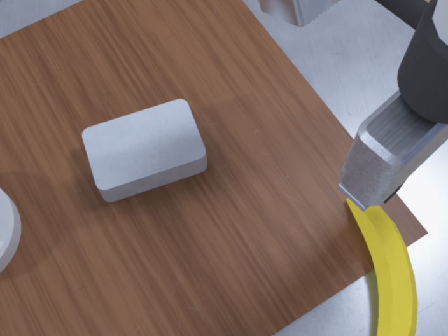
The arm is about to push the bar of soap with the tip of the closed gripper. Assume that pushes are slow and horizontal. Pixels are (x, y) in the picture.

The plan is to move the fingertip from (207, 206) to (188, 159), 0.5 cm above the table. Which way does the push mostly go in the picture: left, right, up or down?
up

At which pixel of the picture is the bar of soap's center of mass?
(145, 150)

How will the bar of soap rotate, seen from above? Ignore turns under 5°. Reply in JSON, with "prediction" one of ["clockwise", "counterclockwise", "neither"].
{"prediction": "counterclockwise"}
